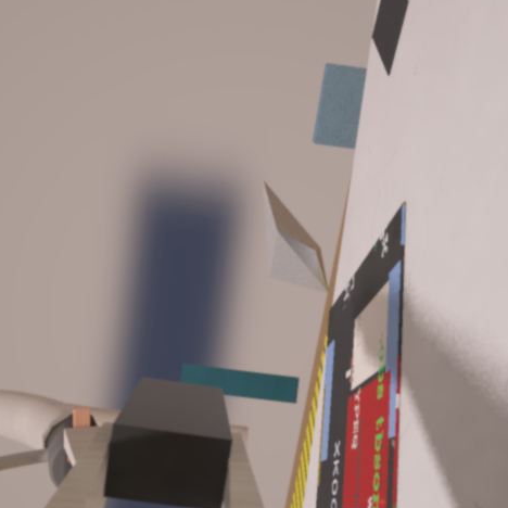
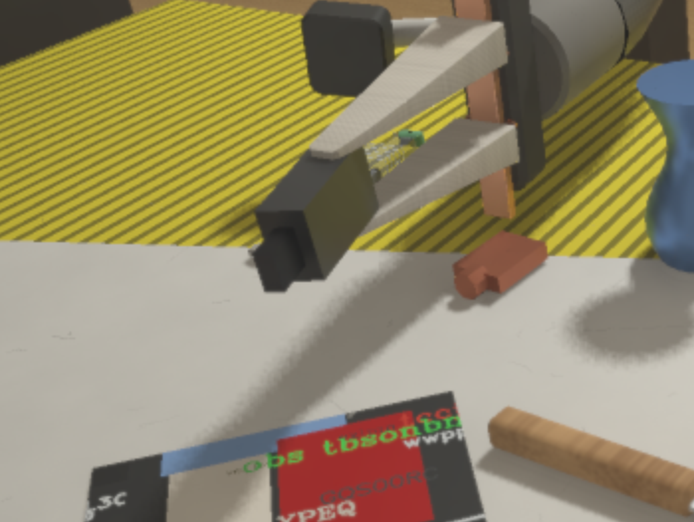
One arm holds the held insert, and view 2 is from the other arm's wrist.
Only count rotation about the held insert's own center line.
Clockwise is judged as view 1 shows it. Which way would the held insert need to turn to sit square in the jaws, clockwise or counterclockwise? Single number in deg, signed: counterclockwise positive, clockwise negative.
3
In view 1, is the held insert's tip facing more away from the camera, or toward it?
away
